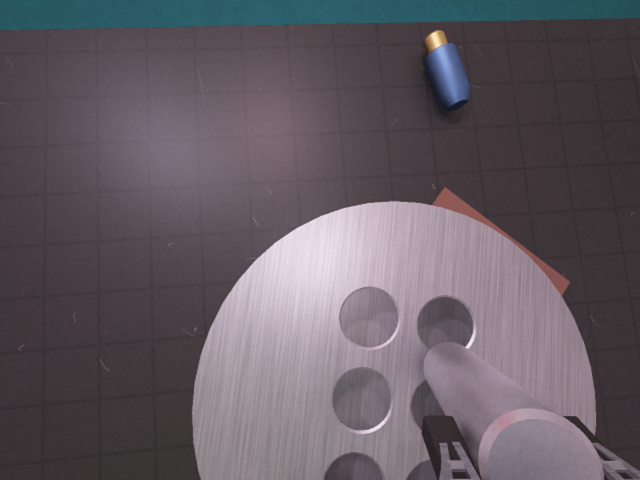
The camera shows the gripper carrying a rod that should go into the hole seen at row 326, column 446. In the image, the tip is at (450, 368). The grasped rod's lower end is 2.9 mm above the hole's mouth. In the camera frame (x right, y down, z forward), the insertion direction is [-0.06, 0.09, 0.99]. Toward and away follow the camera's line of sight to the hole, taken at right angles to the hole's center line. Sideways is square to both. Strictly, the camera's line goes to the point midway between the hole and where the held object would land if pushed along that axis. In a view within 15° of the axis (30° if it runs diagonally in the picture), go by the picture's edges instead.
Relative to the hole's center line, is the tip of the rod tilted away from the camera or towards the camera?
away

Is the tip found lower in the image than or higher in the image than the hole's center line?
lower

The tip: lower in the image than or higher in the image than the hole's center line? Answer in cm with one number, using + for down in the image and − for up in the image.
1.78
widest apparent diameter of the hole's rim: 59 px
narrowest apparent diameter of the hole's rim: 55 px
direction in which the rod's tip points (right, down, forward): [0.17, 0.14, 0.98]
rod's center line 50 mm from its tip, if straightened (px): (527, 421)
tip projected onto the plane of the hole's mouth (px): (447, 366)
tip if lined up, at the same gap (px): (449, 327)
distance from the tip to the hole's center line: 2.01 cm
